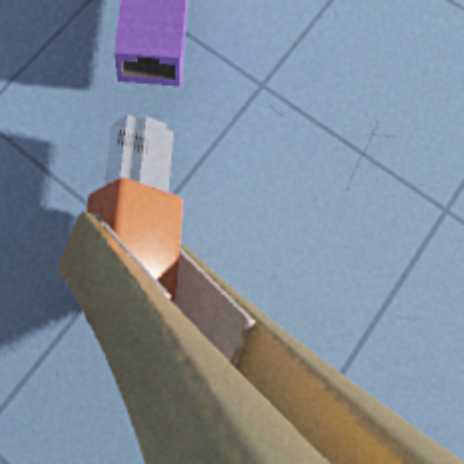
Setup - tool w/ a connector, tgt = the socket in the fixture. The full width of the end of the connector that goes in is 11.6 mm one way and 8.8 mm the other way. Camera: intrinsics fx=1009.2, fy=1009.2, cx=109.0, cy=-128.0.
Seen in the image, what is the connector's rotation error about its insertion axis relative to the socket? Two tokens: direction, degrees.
clockwise 34

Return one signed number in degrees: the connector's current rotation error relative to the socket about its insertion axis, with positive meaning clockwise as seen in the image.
34

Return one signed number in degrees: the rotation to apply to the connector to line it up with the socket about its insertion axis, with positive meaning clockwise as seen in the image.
-34
